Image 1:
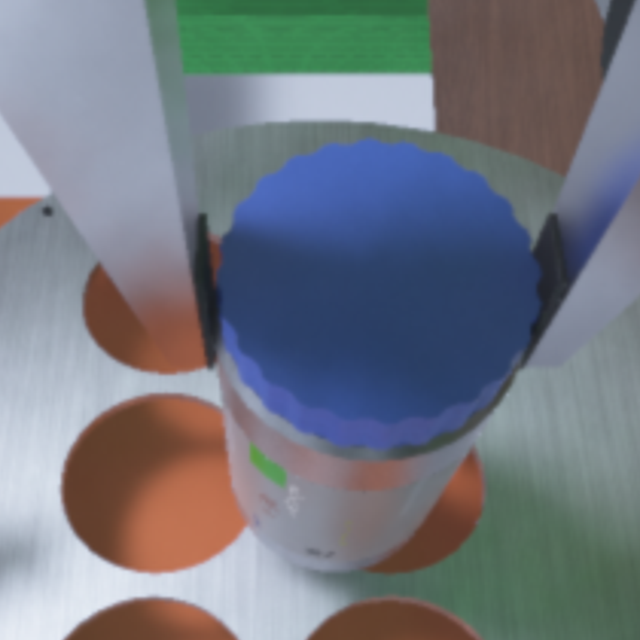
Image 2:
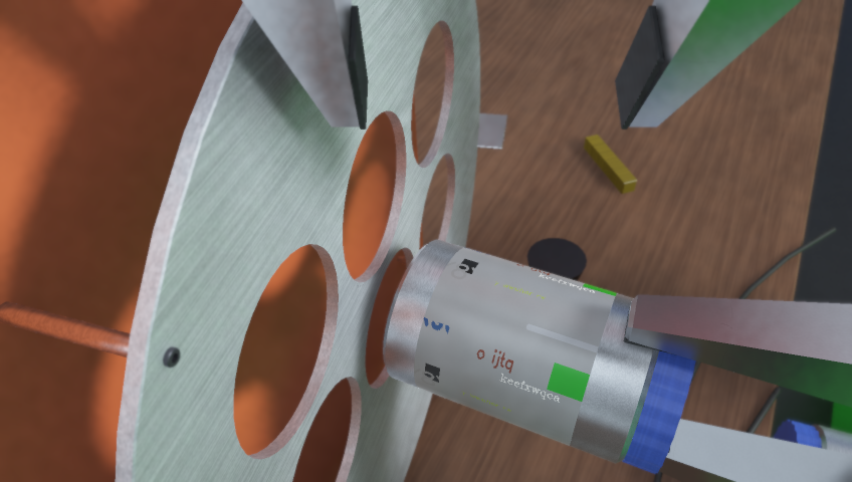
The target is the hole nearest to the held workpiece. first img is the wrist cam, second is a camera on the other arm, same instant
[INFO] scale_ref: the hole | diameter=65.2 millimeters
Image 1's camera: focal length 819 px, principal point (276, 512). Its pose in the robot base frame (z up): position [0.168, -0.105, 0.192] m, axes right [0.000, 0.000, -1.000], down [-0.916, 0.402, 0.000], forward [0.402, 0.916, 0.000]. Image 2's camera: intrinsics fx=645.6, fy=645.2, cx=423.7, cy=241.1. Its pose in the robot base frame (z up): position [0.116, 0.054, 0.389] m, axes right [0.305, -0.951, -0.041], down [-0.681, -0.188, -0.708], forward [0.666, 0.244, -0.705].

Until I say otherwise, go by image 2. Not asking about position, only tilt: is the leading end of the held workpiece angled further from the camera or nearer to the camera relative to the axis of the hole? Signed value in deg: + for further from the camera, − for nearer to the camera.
4
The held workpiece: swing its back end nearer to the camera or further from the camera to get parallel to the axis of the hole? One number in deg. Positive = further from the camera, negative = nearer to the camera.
4
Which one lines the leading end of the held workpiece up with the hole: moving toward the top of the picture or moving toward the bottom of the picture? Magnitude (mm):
down, 6.5 mm
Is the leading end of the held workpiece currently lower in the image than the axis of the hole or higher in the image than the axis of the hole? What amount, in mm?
higher, 6.5 mm
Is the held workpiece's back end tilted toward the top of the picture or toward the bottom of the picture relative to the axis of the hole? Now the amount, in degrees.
down, 6°
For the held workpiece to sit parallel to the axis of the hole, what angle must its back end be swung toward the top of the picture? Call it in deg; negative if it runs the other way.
6
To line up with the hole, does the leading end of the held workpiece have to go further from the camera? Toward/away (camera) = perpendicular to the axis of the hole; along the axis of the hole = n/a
yes
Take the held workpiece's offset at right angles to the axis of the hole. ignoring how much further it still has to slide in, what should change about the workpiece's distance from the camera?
make it farther
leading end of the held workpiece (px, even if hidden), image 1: (331, 475)
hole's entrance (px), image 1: (384, 478)
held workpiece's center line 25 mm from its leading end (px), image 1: (338, 445)
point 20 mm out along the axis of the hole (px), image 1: (392, 449)
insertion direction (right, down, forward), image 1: [0.00, 0.40, 0.92]
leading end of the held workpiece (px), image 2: (414, 307)
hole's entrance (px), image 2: (392, 317)
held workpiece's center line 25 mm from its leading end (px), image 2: (468, 325)
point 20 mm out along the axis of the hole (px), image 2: (434, 327)
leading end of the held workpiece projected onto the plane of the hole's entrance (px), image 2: (385, 300)
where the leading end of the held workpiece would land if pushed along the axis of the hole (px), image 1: (329, 493)
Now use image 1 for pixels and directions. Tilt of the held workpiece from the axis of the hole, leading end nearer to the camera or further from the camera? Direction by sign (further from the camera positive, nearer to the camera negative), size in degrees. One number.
7
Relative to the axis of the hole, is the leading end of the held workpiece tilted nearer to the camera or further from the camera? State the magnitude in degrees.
further, 7°
